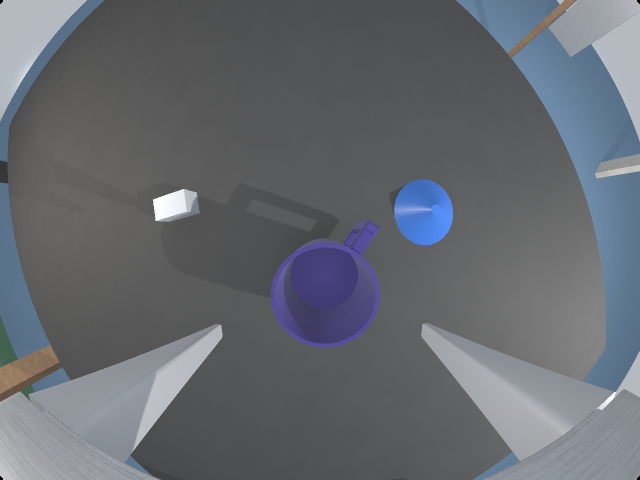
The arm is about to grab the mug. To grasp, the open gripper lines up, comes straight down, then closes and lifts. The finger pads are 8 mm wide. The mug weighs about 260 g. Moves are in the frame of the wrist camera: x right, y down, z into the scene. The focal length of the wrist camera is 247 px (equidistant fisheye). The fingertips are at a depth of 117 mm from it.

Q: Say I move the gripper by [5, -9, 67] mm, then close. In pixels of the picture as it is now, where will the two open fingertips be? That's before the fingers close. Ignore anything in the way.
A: [259, 290] and [394, 289]

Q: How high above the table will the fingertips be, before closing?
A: 104 mm

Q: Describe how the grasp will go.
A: The fingers miss it, and close on air.

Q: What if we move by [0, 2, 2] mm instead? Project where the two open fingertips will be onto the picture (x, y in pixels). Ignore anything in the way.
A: [223, 332] and [419, 332]

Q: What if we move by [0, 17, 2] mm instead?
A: [226, 357] and [417, 356]

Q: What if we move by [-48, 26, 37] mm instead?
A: [185, 339] and [328, 350]

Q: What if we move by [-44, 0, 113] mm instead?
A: [224, 287] and [330, 289]

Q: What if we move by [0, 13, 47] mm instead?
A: [247, 325] and [395, 325]

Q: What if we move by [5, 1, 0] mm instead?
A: [230, 333] and [429, 330]

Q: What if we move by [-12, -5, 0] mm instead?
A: [202, 320] and [401, 322]

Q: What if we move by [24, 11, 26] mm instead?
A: [275, 335] and [438, 329]
